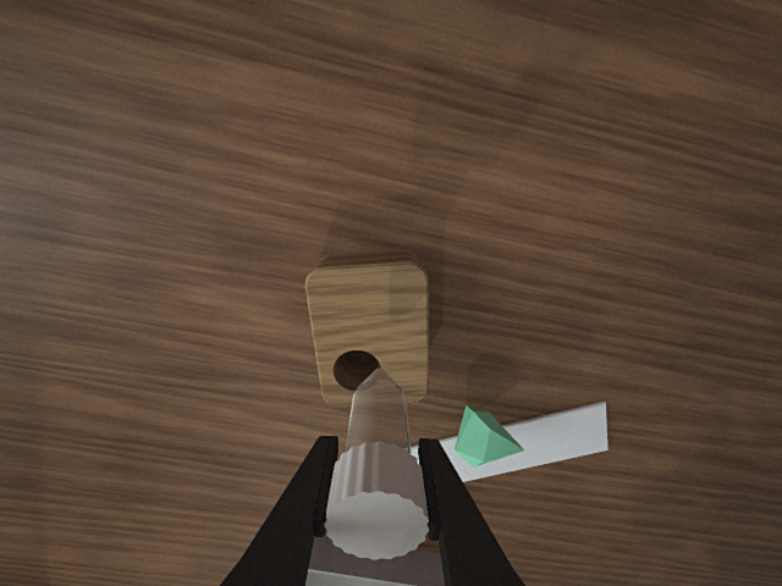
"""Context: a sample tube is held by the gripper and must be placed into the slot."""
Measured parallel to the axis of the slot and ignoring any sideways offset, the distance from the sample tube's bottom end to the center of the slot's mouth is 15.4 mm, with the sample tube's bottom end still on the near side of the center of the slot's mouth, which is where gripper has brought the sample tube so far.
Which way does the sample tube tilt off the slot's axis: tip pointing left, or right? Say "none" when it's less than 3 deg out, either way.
none
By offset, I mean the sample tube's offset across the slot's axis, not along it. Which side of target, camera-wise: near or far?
Near.
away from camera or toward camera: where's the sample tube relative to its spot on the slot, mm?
toward camera, 10 mm
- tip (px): (379, 372)
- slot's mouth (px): (357, 371)
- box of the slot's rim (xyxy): [333, 350, 381, 391]
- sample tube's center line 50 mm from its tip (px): (376, 525)
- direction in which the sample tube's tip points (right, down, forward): [0.01, -0.36, 0.93]
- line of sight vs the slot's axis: 34 deg
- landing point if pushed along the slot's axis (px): (379, 350)
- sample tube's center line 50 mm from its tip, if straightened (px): (382, 521)
